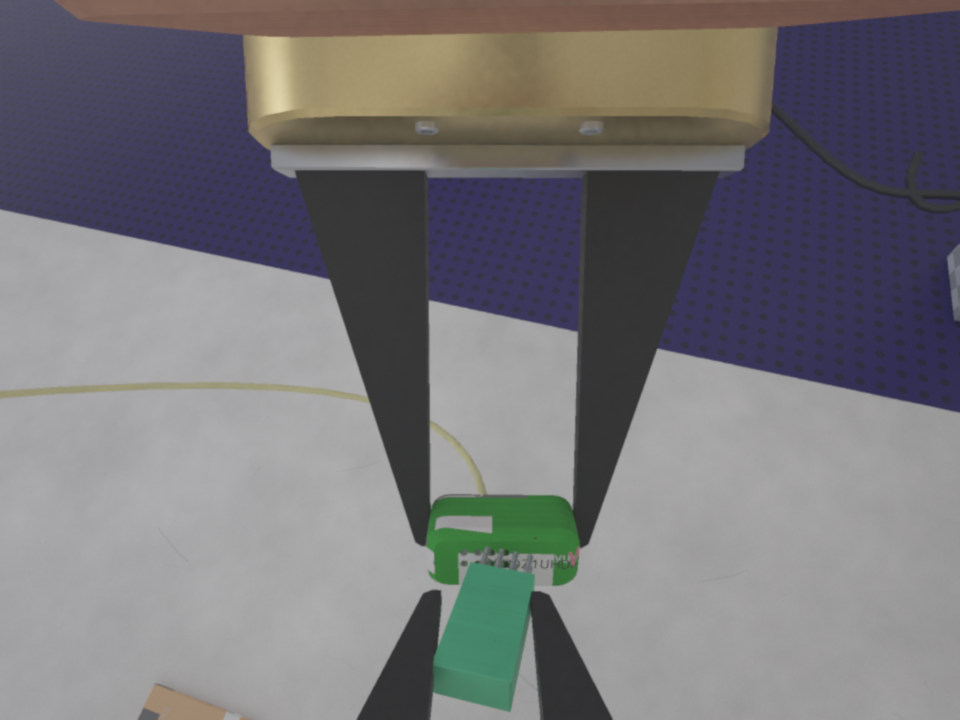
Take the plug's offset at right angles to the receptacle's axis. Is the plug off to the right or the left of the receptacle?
It's off to the right.
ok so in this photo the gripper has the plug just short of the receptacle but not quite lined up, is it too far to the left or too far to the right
too far to the right
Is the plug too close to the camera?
Yes.
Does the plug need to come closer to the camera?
No.
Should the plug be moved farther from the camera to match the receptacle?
Yes
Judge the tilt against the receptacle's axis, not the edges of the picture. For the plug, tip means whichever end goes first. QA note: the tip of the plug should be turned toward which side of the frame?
Left
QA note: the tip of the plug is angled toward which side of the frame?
Right
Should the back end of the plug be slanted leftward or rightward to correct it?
It should be slanted rightward.
